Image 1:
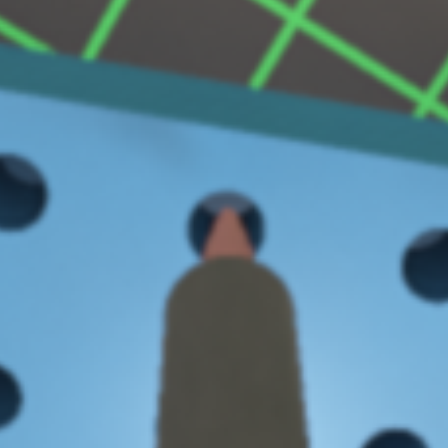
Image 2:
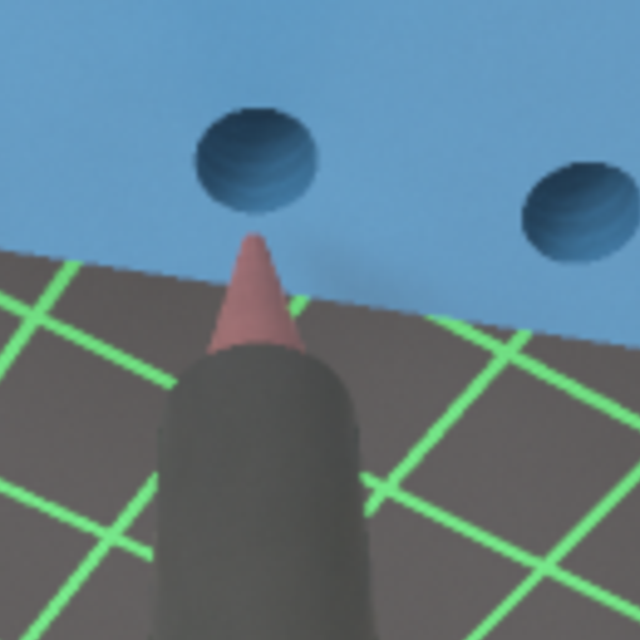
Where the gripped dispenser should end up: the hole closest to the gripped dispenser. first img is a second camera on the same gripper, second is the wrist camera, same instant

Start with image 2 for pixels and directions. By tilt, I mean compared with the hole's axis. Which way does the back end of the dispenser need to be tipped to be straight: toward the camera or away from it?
The back end needs to be tipped away from the camera.
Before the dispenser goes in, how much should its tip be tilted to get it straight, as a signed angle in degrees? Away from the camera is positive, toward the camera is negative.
-7°
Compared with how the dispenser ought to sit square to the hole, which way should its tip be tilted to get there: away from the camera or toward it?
Toward it
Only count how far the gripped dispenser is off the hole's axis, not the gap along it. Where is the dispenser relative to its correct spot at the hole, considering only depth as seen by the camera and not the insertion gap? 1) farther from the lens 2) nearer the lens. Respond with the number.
1
